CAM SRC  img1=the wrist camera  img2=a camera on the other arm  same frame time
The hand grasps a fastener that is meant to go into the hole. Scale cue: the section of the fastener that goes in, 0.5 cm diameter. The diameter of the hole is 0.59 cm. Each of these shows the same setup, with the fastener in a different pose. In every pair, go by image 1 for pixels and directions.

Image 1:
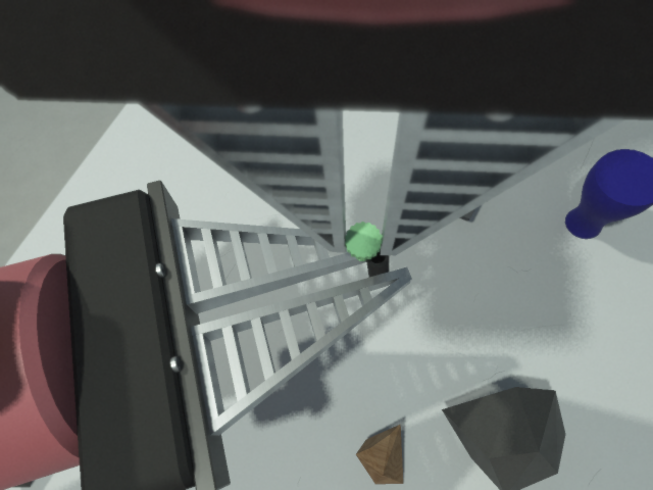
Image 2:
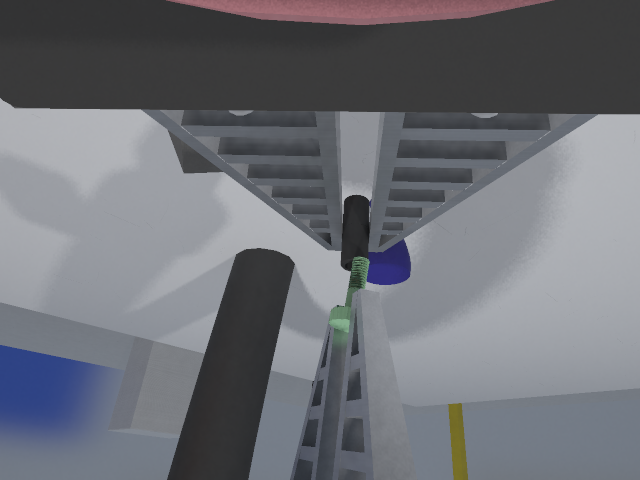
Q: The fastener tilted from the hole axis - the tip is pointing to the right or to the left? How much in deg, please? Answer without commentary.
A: Left, 4 degrees
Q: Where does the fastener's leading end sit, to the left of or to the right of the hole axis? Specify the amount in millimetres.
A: Left, 5 mm
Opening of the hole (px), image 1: (377, 255)
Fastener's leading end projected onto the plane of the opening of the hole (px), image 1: (362, 255)

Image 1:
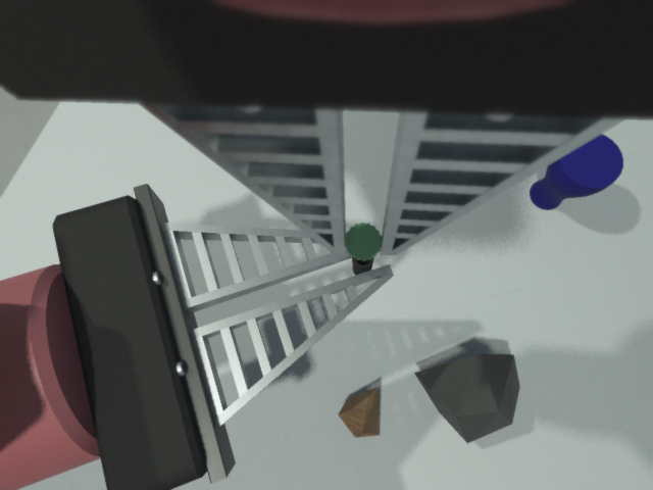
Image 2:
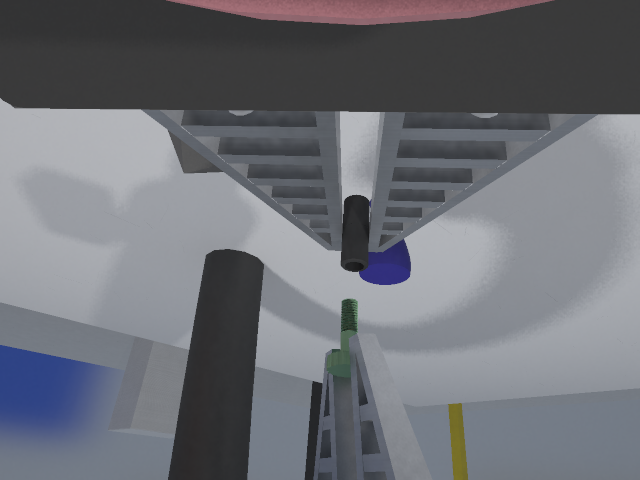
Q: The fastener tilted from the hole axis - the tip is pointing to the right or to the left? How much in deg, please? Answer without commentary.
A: Right, 4 degrees
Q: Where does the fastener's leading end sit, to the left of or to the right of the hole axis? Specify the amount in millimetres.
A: Right, 1 mm
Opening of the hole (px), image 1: (362, 257)
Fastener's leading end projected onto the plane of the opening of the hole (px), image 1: (365, 259)

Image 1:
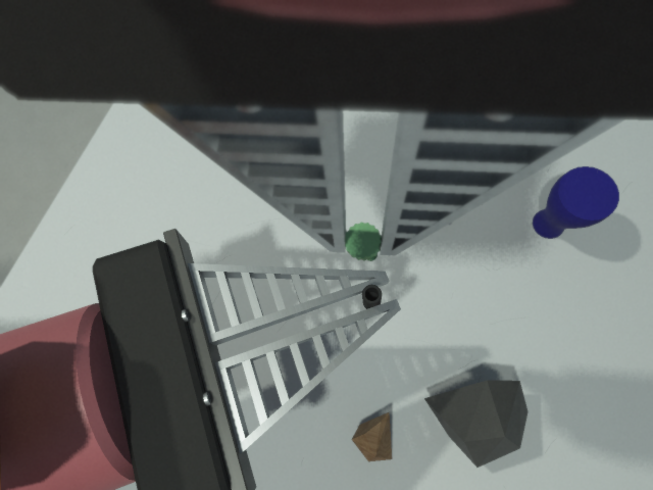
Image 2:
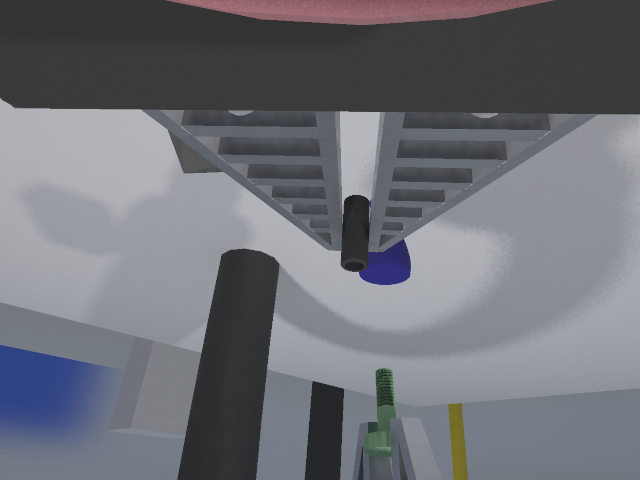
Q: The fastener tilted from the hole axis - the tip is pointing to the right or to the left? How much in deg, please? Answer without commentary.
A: Right, 8 degrees
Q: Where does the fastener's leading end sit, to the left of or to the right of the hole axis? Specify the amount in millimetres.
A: 0 mm
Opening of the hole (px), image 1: (371, 294)
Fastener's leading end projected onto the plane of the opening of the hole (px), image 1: (370, 271)

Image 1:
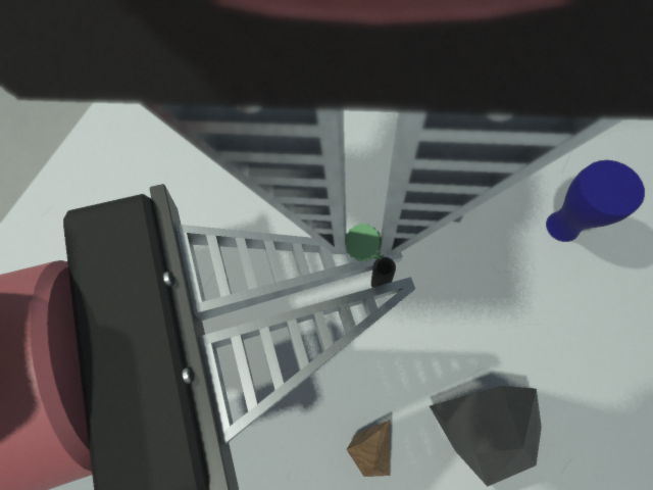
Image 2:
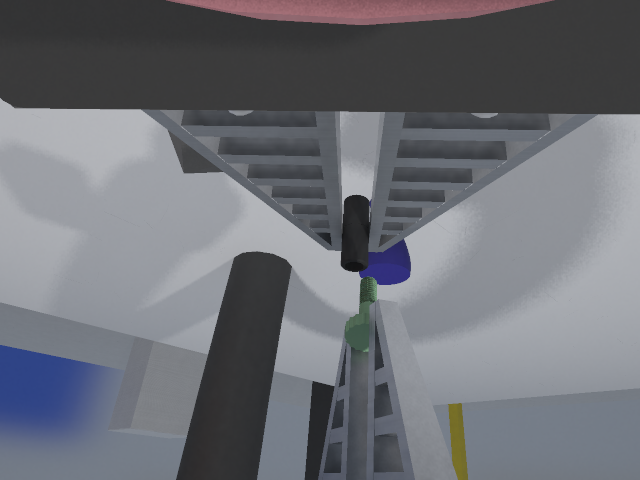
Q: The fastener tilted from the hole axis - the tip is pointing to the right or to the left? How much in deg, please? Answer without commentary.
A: Right, 16 degrees
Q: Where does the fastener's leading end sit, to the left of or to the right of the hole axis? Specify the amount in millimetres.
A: Left, 3 mm
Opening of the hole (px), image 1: (384, 267)
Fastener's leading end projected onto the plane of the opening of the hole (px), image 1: (377, 257)
